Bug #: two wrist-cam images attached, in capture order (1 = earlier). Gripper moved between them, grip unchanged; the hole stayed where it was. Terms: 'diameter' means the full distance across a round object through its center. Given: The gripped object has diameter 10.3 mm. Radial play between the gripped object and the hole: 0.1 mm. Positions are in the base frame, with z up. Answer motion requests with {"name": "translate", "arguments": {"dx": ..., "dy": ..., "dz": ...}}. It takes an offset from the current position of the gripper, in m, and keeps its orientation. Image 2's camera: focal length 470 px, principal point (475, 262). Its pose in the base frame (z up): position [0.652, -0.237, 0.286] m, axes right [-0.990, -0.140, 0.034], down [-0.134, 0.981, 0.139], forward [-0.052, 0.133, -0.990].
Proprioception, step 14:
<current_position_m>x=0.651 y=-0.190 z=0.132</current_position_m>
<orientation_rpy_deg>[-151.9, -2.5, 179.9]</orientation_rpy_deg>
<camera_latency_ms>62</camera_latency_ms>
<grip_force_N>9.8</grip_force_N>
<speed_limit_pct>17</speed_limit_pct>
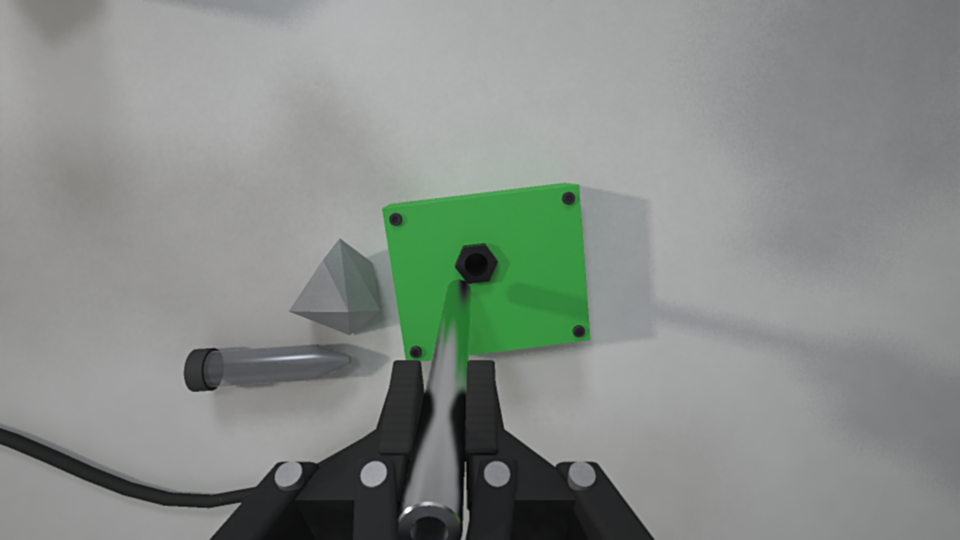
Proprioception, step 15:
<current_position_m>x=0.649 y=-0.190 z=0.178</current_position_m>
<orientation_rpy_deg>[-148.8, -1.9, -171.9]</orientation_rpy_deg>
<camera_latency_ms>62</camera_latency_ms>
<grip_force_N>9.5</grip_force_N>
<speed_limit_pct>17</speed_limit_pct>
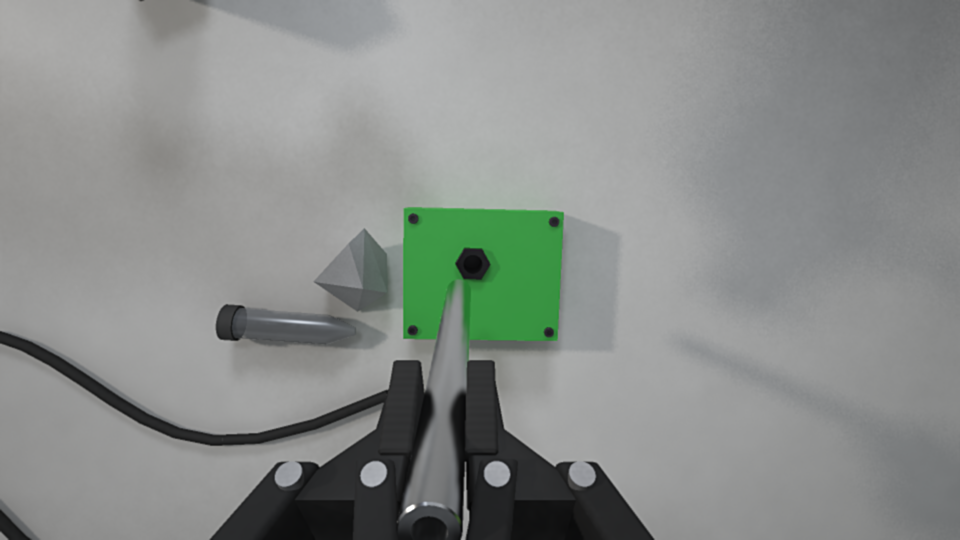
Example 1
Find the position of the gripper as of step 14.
x=0.651 y=-0.190 z=0.132
